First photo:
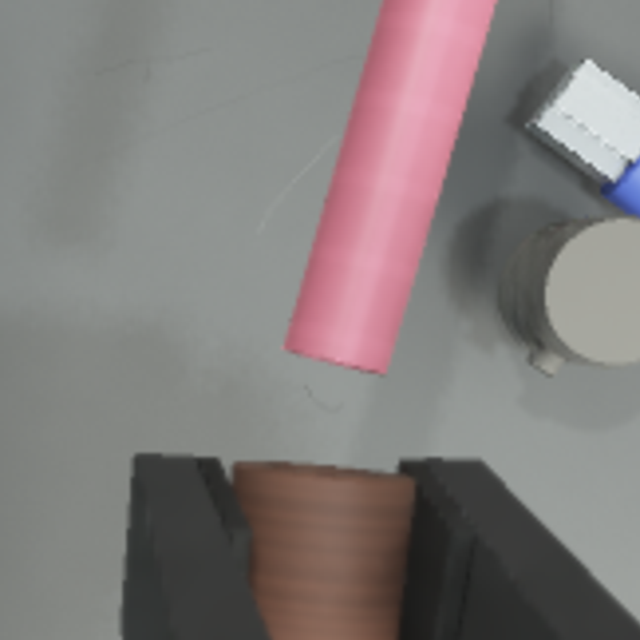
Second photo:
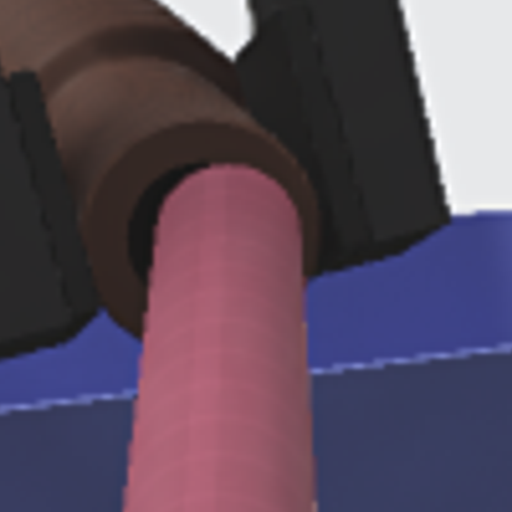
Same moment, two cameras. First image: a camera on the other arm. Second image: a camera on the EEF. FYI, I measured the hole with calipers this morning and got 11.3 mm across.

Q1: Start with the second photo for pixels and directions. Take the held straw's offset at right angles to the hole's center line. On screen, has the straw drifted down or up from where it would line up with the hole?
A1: Up

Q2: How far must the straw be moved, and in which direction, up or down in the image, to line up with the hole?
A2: 2.0 mm down

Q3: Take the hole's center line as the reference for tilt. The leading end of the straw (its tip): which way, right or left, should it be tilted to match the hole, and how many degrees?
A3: Left, 10°

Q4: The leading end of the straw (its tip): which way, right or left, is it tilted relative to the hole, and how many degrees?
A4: Right, 10°

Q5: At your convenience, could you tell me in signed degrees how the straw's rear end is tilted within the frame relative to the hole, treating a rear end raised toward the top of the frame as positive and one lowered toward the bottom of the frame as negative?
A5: -2°

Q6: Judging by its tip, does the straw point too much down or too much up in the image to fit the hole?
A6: up

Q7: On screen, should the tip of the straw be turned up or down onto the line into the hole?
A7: down
